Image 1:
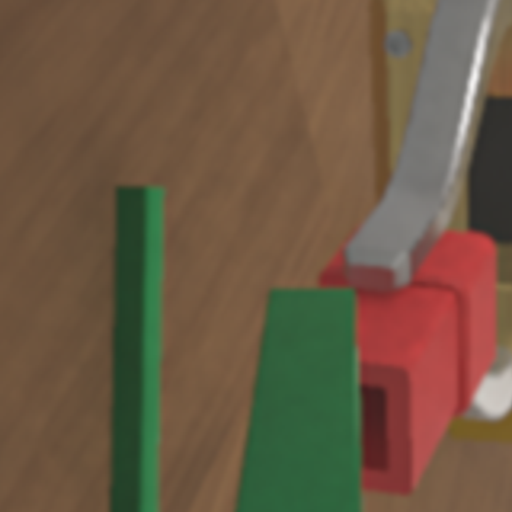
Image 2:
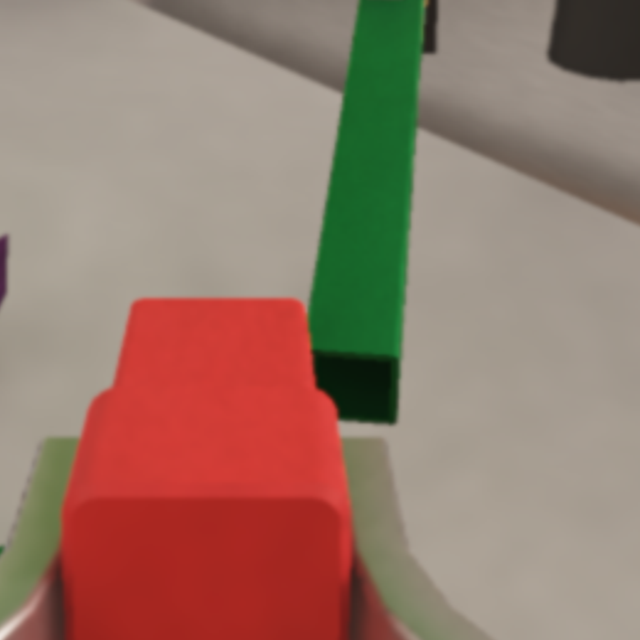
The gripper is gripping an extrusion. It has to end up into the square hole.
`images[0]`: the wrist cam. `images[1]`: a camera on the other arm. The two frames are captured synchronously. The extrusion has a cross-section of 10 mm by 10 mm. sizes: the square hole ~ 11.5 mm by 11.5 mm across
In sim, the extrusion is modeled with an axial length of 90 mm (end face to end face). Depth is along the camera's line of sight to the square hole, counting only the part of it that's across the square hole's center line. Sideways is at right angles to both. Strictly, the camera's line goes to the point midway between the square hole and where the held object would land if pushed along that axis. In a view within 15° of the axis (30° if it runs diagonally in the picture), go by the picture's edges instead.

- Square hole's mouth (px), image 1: [341, 424]
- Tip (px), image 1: [311, 329]
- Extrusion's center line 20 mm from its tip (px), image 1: [308, 389]
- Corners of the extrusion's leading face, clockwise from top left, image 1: [268, 287], [356, 287], [355, 371], [268, 370]
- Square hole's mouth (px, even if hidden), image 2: [218, 379]
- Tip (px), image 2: [349, 387]
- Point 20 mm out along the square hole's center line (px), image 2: [221, 300]
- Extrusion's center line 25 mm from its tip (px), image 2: [366, 235]
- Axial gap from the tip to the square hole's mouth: 2.4 mm
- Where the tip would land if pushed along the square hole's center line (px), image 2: [351, 398]
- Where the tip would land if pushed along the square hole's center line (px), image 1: [318, 320]

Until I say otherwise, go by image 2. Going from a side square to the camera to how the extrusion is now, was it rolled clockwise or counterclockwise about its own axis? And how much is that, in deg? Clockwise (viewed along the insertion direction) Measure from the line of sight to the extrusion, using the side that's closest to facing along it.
5° clockwise

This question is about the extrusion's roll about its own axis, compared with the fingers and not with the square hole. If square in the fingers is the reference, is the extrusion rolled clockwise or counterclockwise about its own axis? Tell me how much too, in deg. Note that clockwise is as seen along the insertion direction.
0°

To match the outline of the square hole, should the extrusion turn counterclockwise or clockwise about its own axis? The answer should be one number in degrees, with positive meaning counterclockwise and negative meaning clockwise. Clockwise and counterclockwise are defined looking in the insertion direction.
1

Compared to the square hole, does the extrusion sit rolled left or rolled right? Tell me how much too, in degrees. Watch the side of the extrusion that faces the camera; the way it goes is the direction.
1° left

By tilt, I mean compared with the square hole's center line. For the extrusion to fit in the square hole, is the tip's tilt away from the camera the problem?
Yes

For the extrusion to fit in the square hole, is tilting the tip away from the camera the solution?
No

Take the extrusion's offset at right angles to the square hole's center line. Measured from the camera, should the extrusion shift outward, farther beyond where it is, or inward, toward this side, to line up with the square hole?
Inward

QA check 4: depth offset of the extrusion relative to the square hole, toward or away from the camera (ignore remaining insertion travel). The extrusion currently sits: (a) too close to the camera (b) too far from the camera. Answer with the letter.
b

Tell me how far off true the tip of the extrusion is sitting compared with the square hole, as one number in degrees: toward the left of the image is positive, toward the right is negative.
10°
